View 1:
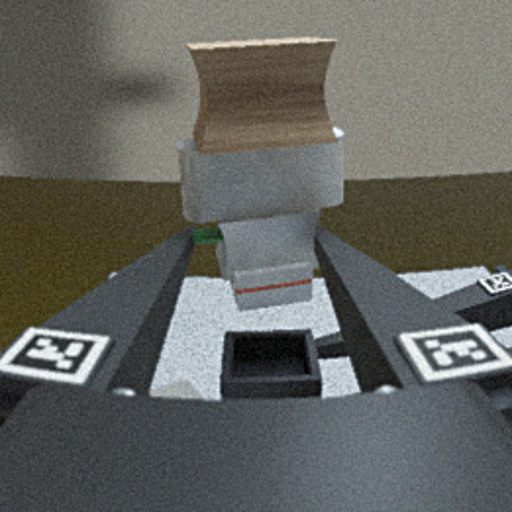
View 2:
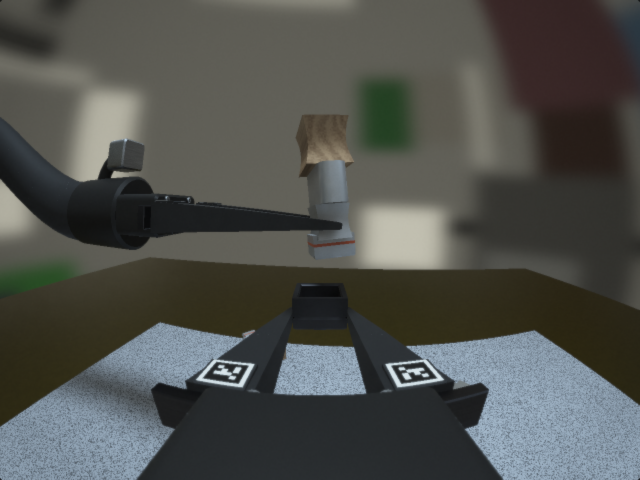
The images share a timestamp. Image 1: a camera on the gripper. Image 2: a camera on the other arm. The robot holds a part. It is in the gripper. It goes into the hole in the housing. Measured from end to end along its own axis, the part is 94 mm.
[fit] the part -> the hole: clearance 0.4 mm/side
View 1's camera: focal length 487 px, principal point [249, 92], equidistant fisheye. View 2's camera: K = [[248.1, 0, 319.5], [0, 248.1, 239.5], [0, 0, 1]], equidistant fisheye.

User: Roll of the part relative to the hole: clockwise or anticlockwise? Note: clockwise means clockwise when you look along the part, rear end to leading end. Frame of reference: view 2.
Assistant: anticlockwise
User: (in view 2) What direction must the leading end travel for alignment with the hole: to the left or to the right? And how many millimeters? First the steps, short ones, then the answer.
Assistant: Leading end at [331, 255], hole at [320, 290]
Gap along the axis ≈ 26.0 mm
Pushed straight in, it lands at [330, 290]
Its miss has a component of 10.8 px to the right
Scale that way ≈ 1.37 px/mm
Offset = 10.8 / 1.37 = 7.9 mm
Answer: 7.9 mm left
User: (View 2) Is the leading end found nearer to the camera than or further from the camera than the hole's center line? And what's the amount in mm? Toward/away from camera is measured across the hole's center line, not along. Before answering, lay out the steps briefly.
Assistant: View 2: leading end at [331, 255], hole at [320, 290]
View 1: leading end at [267, 288], hole at [269, 354]
Let g be the gap along the axis, d the offset away from view 2's camera, and s the offset to the right in view 2
s ≈ 7.9 mm
In view 2 it looks 24.9 mm out along the axis: 0.95 g + 0.3 d - 0.01 s = 24.9
In view 1 it looks -0.4 mm across the axis (right is positive): -1.0 d = -0.4
Solving: g = 26.2 mm, d = 0.4 mm
Answer: 0.4 mm further
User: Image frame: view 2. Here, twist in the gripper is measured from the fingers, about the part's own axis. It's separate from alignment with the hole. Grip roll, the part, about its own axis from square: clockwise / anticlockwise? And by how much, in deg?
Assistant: 11 deg anticlockwise
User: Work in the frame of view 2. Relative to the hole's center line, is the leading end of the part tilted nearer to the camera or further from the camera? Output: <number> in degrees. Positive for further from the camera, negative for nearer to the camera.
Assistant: -1
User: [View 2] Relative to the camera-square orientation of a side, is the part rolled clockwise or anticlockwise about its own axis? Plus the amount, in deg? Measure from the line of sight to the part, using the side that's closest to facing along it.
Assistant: 13 deg anticlockwise
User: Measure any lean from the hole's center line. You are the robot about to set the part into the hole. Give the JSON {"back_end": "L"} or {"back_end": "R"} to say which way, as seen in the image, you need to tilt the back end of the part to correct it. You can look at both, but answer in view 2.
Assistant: {"back_end": "R"}
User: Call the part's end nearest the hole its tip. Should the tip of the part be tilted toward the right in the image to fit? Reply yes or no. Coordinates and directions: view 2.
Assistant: no
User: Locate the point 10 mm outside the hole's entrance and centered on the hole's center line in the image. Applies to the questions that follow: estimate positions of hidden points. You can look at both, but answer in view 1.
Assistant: [269, 333]
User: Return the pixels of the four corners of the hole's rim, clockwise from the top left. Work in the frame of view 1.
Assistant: [234, 336], [302, 333], [309, 373], [231, 375]
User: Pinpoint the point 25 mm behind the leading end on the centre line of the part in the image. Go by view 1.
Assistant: [265, 231]
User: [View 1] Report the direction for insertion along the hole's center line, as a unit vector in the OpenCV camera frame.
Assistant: [0.03, 1.00, 0.06]
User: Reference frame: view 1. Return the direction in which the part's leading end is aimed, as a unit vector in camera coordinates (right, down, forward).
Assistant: [0.05, 0.99, 0.15]
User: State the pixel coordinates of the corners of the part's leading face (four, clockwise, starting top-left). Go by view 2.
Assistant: [310, 254], [343, 250], [354, 255], [316, 259]
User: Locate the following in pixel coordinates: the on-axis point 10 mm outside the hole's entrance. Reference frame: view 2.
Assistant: [320, 277]
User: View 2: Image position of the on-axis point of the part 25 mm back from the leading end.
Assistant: [328, 219]
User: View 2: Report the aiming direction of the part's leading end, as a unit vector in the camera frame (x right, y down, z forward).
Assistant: [0.09, 0.99, 0.08]
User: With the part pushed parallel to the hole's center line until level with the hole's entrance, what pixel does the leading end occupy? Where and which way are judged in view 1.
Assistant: [268, 343]
